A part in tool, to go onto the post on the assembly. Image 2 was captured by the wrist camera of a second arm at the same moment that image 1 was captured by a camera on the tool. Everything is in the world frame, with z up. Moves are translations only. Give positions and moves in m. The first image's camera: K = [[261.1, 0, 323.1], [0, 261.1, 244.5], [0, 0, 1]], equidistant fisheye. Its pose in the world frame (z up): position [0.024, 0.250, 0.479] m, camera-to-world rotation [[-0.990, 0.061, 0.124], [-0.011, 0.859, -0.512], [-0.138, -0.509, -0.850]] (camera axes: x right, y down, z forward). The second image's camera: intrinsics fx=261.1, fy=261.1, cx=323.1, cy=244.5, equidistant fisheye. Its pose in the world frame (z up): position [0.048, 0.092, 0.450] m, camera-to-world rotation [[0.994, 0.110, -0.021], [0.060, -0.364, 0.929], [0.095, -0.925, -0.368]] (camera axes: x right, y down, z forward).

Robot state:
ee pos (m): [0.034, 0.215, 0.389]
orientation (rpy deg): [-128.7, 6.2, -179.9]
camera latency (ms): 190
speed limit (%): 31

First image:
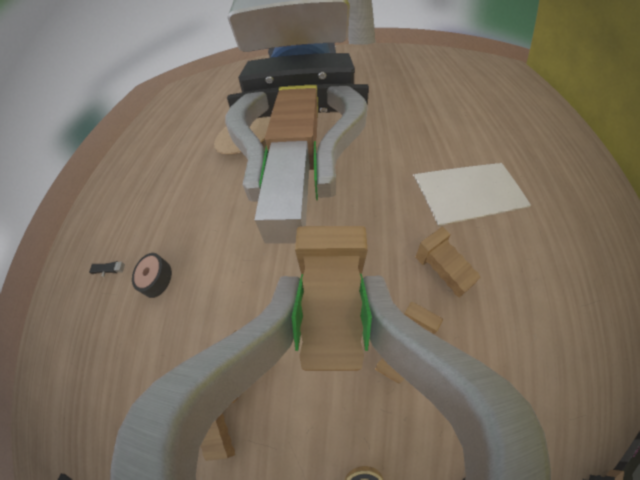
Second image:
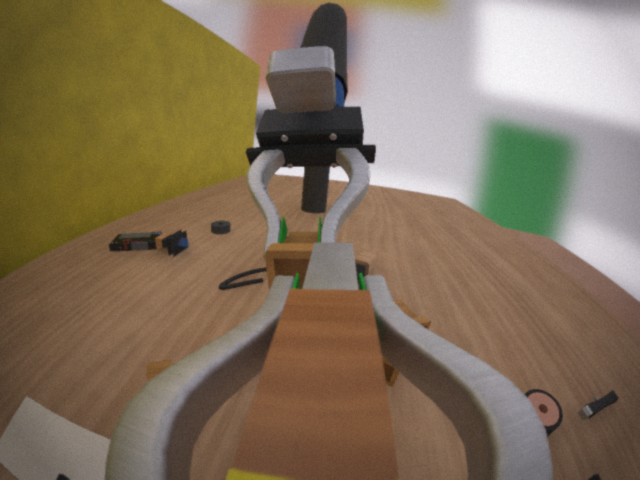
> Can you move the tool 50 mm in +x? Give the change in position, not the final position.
[0.050, 0.000, 0.000]
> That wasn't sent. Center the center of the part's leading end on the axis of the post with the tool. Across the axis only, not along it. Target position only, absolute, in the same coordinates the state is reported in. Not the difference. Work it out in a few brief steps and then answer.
Now at [0.034, 0.215, 0.389]
Move by [0.018, 0.000, 0.010]
x: 0.034 + 0.018 = 0.052
y: 0.215 + 0.000 = 0.215
z: 0.389 + 0.010 = 0.399
Answer: [0.052, 0.215, 0.399]
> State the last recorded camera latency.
190 ms
